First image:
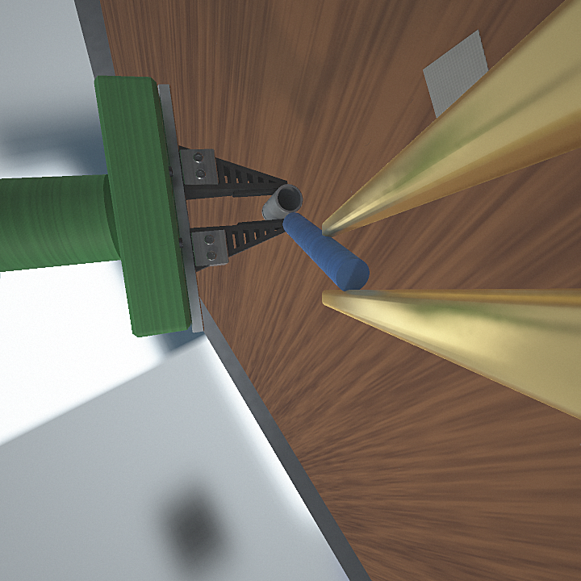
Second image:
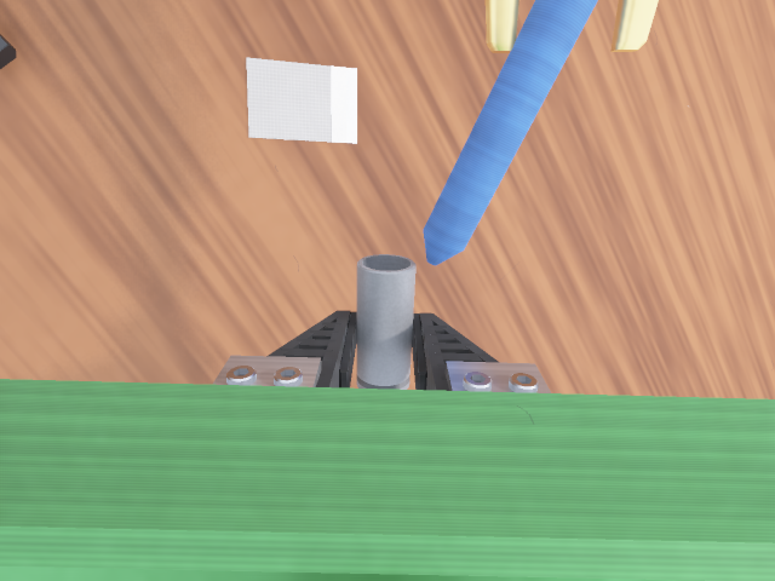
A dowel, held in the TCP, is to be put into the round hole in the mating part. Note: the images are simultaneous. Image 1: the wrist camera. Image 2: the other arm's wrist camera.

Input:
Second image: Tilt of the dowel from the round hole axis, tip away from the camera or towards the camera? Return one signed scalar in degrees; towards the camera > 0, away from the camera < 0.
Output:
-2

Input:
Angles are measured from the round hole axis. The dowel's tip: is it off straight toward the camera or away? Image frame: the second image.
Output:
Away, by 2°.

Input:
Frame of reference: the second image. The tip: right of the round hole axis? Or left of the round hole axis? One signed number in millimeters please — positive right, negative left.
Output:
11.4

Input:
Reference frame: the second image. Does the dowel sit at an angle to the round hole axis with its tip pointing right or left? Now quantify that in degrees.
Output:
Left, 22°

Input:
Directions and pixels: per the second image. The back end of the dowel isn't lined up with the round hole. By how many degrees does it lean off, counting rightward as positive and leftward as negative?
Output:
+22°

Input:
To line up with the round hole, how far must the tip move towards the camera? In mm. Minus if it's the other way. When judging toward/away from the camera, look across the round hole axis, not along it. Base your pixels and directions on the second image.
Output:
-0.4
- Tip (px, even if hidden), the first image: x=290, y=220
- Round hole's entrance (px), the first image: x=289, y=198
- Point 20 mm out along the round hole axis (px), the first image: x=301, y=188
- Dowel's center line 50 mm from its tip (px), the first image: x=323, y=249
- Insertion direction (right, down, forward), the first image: [-0.27, -0.03, 0.96]
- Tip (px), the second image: x=431, y=262
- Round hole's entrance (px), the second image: x=386, y=262
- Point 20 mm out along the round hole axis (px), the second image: x=388, y=182
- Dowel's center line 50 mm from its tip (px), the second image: x=535, y=60
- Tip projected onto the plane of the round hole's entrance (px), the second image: x=431, y=265
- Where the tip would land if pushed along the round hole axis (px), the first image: x=290, y=220
